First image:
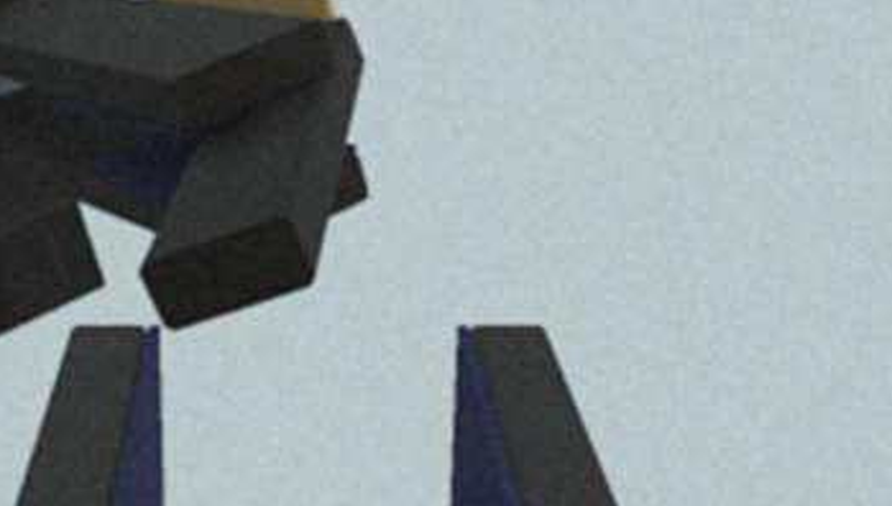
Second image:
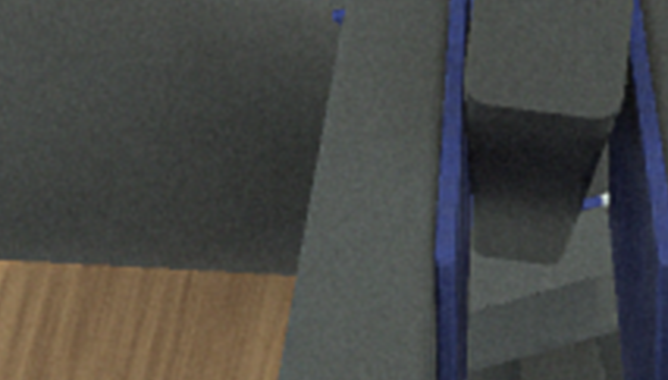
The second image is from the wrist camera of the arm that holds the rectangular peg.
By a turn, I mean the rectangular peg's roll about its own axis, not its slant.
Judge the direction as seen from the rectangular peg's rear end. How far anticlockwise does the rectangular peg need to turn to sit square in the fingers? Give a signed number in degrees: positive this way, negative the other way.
7
